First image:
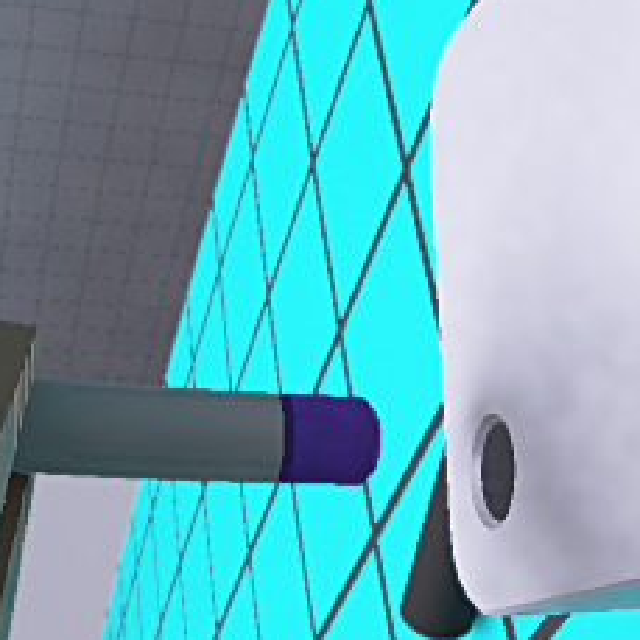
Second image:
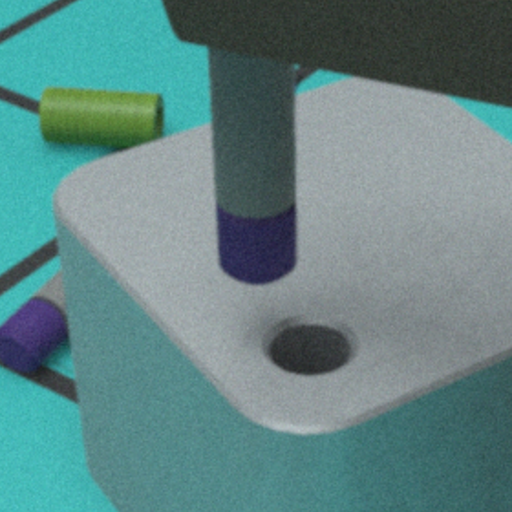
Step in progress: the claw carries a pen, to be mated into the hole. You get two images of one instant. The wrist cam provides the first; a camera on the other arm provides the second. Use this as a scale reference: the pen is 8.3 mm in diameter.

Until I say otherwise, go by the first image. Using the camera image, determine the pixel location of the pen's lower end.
(370, 441)
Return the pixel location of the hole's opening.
(491, 471)
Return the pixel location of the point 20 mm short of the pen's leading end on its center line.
(153, 432)
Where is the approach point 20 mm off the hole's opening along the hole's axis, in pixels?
(276, 467)
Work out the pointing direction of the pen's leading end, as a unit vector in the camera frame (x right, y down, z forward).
[0.93, 0.10, 0.35]
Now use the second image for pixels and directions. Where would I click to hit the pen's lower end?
(258, 267)
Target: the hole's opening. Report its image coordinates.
(310, 344)
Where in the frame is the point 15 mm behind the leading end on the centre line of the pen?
(254, 145)
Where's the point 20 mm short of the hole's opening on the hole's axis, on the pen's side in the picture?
(309, 191)
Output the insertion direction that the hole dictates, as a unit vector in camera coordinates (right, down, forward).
[-0.02, 0.77, 0.64]
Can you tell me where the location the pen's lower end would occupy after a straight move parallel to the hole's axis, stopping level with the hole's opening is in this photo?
(260, 341)
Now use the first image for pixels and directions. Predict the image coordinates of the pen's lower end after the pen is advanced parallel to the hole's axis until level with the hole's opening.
(472, 443)
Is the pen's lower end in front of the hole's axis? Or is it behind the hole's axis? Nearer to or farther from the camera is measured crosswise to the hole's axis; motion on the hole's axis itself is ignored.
behind
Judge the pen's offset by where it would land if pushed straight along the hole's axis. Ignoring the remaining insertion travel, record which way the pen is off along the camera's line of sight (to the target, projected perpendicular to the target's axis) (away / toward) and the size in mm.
Away, 4.8 mm
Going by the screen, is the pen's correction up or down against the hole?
The correction is down on the screen.
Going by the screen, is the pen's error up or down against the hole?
The error is up on the screen.
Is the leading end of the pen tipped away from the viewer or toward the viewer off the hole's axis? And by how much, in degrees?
0°
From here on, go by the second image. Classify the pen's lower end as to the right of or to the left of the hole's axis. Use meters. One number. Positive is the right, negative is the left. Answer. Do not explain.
-0.0054
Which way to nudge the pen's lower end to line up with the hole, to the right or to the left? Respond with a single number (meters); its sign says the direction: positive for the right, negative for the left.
0.0054
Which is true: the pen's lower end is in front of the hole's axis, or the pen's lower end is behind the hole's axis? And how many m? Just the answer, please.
0.0007 m behind
